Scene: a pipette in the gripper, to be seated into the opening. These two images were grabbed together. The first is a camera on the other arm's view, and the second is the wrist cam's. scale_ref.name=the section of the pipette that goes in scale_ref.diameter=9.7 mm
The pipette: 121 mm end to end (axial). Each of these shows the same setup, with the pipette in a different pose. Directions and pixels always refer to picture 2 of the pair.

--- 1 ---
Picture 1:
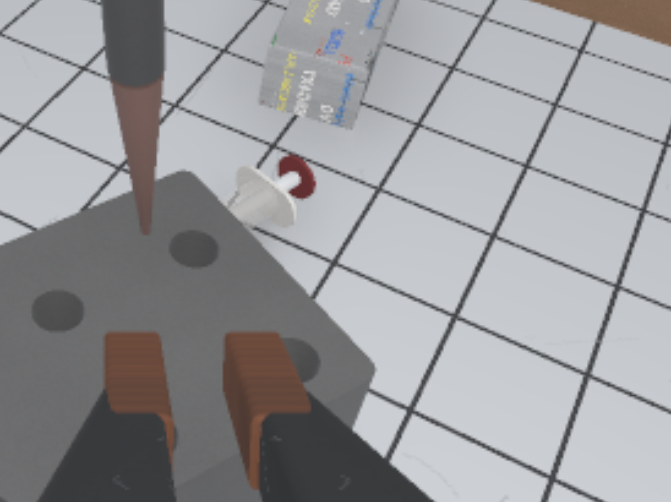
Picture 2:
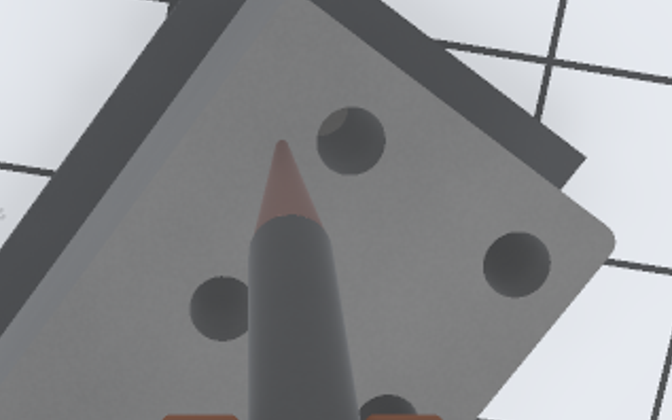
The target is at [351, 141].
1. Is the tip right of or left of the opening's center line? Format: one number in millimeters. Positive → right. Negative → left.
-10.7
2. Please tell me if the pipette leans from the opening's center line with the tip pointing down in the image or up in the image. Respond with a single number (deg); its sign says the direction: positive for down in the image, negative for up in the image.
-8
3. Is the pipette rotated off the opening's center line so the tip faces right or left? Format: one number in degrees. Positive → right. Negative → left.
3

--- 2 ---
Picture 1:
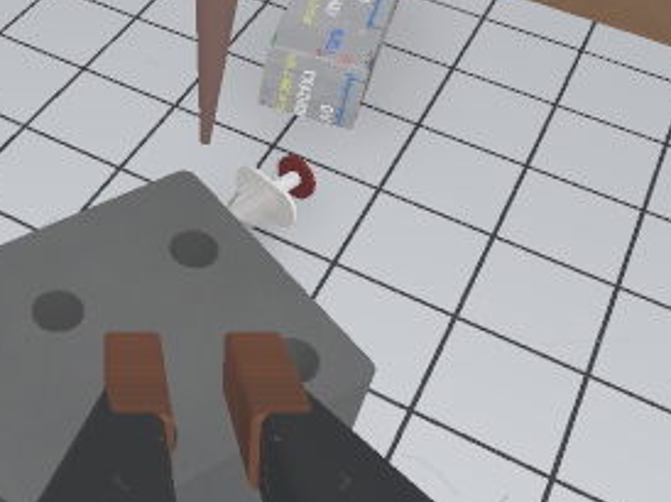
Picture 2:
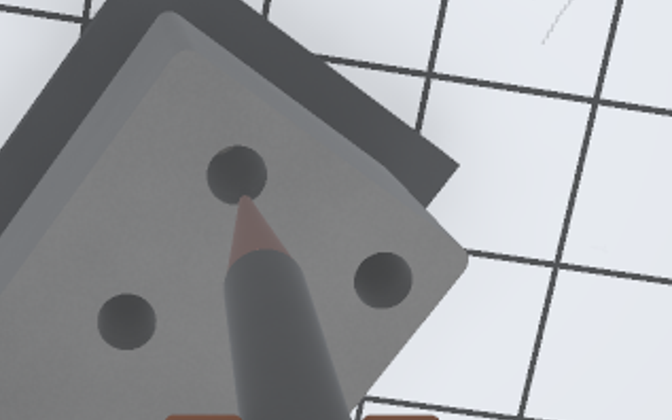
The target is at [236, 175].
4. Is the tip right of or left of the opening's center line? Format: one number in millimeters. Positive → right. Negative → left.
-1.3
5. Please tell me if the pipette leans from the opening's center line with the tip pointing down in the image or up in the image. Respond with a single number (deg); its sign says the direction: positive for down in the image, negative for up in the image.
0
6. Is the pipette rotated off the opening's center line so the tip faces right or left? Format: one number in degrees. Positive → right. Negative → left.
3

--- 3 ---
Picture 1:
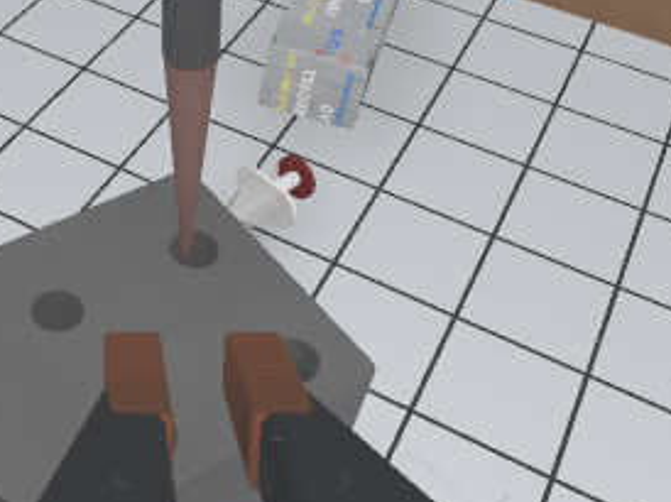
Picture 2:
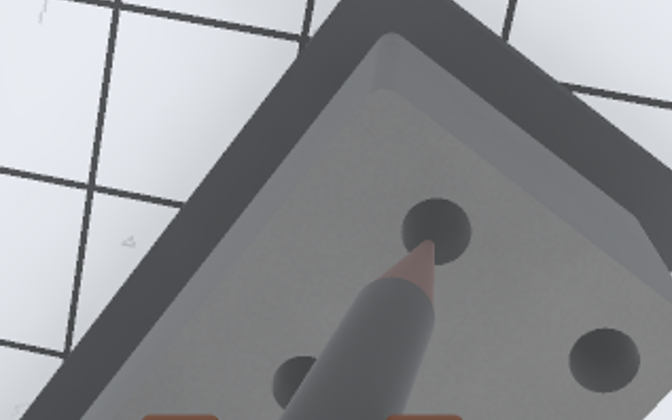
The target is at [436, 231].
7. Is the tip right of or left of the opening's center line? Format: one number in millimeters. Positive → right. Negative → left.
-1.1
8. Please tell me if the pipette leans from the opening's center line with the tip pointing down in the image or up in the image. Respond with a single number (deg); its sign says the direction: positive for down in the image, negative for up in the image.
4
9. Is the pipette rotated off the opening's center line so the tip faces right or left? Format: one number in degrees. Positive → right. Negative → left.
6

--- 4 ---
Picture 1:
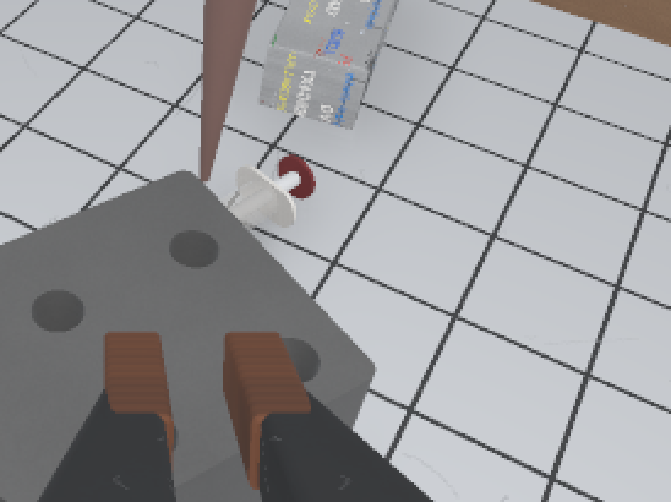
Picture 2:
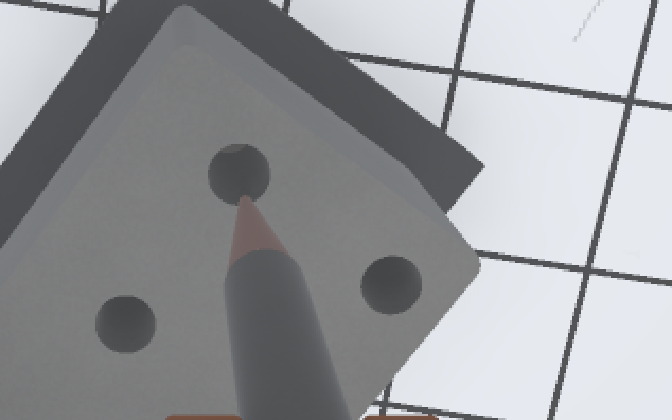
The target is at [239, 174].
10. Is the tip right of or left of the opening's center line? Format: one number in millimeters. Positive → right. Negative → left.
0.0
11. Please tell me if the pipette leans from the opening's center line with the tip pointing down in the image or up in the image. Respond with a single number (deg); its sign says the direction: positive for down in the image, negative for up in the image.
0
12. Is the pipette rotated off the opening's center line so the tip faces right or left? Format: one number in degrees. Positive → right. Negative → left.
0

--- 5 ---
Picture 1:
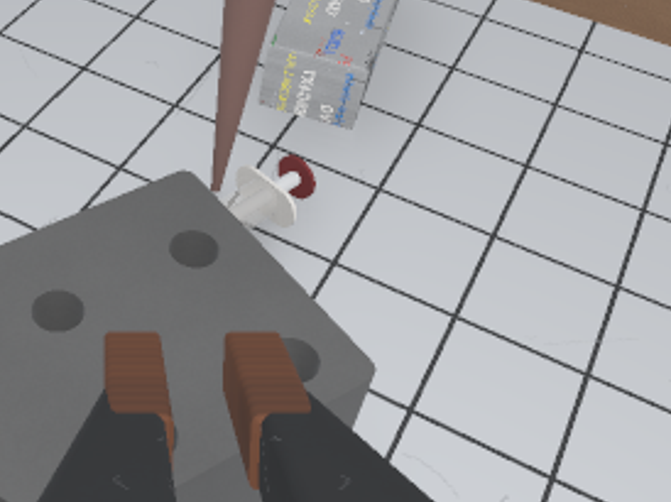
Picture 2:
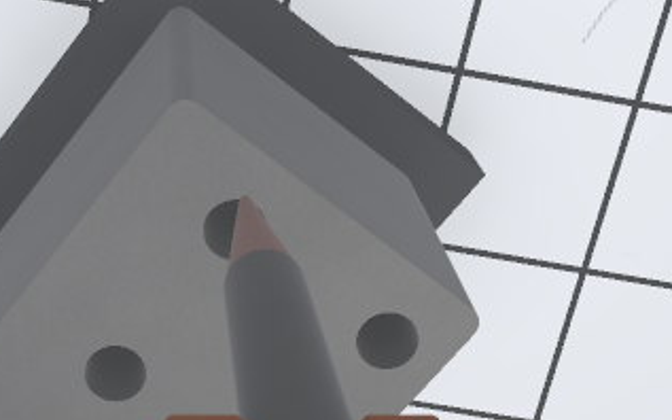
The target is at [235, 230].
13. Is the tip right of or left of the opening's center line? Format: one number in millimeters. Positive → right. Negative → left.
2.2
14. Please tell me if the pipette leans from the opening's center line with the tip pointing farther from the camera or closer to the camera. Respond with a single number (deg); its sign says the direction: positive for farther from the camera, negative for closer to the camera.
6

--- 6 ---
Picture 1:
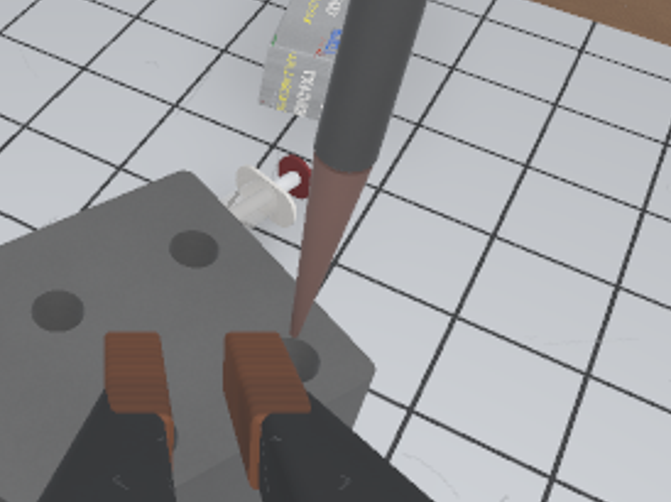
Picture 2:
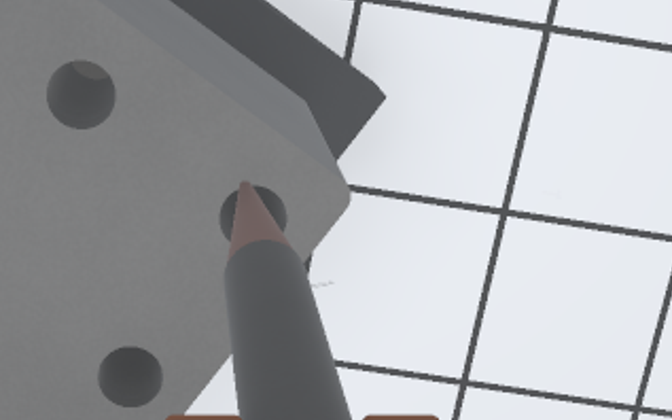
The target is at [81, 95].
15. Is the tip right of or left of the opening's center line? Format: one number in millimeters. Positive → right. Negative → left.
25.3
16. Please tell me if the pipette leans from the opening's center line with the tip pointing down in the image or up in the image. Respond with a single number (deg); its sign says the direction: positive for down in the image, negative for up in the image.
0
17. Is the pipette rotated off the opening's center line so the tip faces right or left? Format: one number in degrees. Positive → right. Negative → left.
0
